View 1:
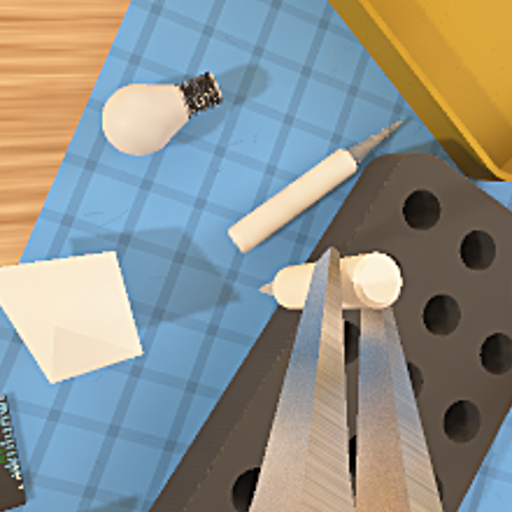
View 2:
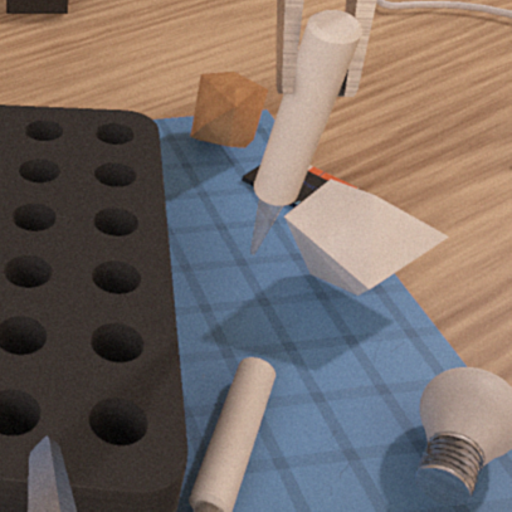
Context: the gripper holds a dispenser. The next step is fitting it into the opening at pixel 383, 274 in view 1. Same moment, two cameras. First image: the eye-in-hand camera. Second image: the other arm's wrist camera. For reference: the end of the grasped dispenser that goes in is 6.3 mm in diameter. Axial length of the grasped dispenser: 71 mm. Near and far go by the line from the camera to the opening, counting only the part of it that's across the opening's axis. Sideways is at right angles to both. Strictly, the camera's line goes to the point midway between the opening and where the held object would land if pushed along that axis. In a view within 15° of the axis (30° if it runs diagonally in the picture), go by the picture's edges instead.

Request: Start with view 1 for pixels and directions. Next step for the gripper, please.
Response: Swing the dispenser's back end 13 degrees down in the image, pivoting on its leading end. Move the dispenser 21.0 mm up in the image and 34.1 mm away from the camera. Then slide it straight in.
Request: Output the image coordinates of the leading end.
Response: (262, 289)
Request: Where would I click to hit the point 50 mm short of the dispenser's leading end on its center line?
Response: (333, 283)
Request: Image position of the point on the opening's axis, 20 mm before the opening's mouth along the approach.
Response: (409, 285)
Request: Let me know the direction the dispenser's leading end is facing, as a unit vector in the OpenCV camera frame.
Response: [-0.38, 0.28, 0.88]
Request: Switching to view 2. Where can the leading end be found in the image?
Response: (252, 253)
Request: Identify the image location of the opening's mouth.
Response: (117, 342)
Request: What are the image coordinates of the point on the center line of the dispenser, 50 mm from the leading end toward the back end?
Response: (305, 107)
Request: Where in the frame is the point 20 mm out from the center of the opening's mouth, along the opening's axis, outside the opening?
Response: (124, 282)
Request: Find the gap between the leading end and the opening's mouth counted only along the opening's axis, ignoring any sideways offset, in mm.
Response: 11.8 mm
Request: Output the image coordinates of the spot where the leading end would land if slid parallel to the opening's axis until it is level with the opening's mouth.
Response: (244, 287)
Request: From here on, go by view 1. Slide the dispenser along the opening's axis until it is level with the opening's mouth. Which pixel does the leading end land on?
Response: (254, 282)
